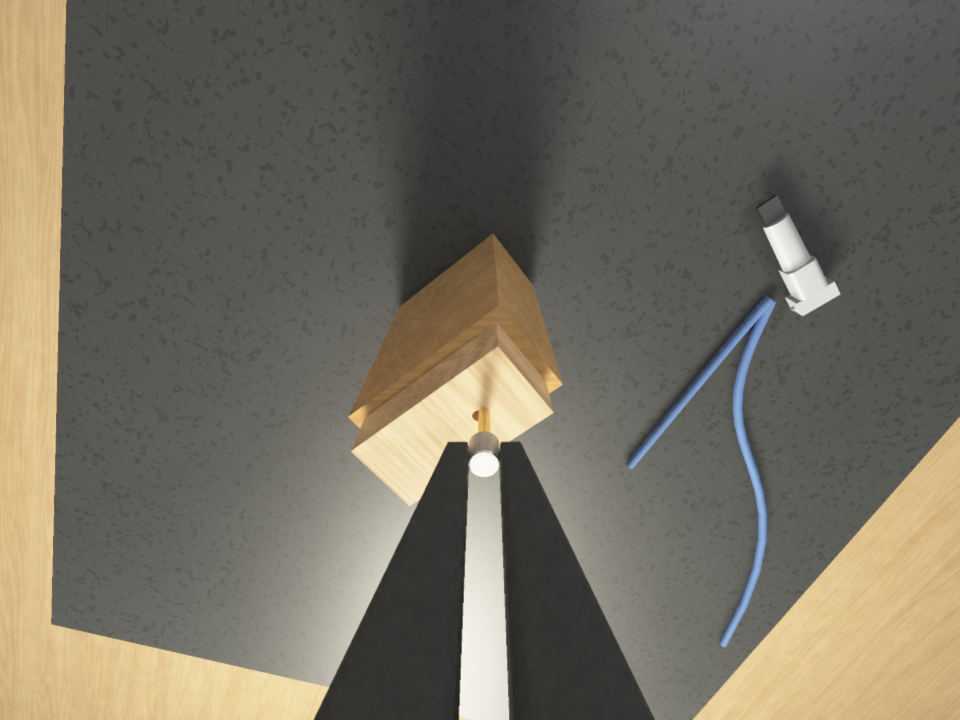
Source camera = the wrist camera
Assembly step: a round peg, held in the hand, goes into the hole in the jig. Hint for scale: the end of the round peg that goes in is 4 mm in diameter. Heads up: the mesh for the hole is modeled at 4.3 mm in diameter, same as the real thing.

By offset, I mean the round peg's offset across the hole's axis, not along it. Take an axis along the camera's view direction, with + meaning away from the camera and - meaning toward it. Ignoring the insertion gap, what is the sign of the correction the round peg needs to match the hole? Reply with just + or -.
+
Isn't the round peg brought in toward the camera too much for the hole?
Yes
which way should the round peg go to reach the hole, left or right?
left
